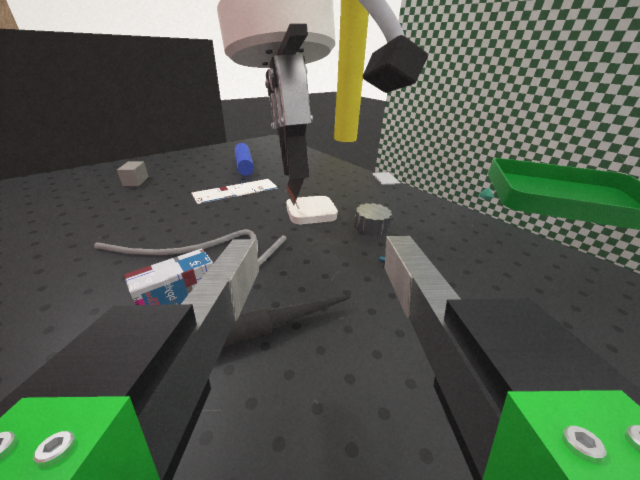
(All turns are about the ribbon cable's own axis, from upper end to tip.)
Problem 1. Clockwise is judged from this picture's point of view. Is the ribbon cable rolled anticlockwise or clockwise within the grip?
anticlockwise
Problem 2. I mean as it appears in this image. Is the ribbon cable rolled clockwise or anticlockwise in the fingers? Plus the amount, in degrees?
anticlockwise, 25°
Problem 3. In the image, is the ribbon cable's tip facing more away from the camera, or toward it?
away
